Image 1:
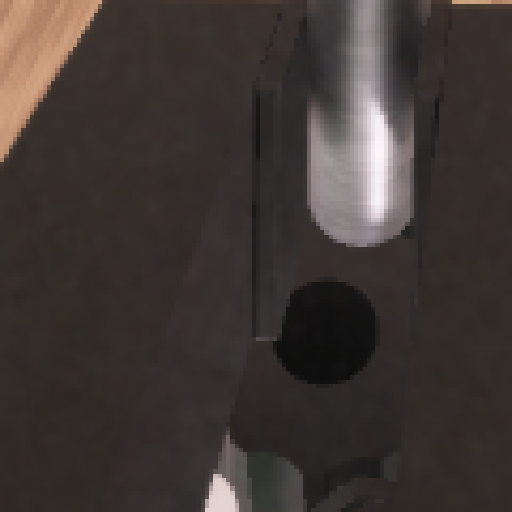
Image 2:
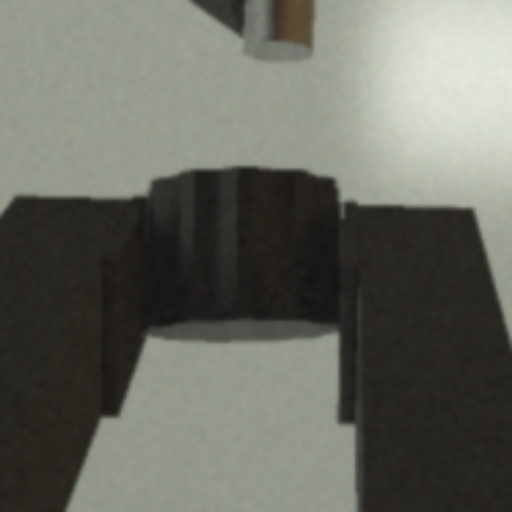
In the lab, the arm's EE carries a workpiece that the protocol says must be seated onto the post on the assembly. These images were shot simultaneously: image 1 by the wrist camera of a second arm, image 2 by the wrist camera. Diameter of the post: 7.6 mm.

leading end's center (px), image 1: x=325, y=331
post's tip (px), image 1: x=363, y=196
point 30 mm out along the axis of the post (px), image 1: x=357, y=388
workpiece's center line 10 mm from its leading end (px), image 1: x=326, y=386
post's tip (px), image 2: x=278, y=52
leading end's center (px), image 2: x=244, y=187
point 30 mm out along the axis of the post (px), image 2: x=264, y=352
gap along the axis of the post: 13.9 mm
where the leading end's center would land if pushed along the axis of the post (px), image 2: x=251, y=58
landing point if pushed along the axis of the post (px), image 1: x=326, y=236
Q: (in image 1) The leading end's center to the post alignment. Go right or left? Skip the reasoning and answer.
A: right
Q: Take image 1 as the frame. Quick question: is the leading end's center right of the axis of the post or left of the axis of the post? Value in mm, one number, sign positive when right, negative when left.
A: -2.6
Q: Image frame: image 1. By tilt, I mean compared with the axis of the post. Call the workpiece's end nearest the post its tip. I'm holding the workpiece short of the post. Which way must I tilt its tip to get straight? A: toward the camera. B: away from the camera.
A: B
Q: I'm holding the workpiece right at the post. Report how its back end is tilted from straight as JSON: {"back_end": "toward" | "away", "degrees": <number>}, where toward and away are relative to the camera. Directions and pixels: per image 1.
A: {"back_end": "away", "degrees": 3}
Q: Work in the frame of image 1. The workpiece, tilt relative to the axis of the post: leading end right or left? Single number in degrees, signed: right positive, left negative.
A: -1
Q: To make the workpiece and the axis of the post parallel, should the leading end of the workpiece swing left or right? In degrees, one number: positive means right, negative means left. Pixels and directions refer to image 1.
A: 1
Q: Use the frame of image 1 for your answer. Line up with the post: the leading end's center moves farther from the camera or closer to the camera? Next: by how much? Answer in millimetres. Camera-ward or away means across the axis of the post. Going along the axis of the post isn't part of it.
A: 3.0 mm farther
